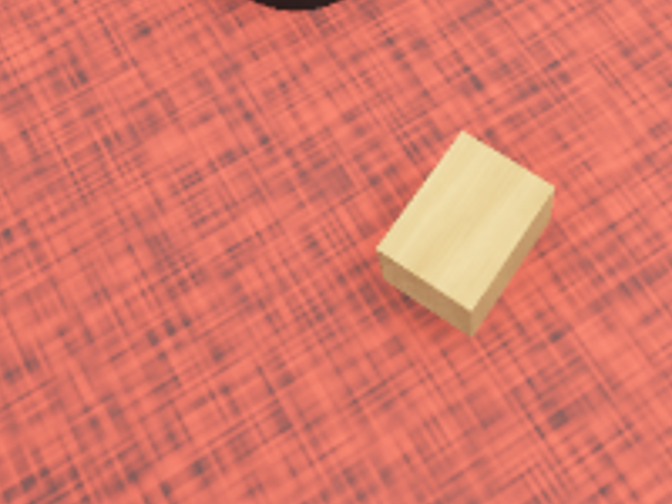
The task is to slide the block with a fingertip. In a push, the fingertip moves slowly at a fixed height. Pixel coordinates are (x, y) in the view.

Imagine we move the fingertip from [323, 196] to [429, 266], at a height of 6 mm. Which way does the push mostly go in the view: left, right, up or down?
right

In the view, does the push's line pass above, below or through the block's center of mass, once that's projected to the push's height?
Below it

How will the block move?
It slides, and turns counterclockwise by about 40° (seen from above).
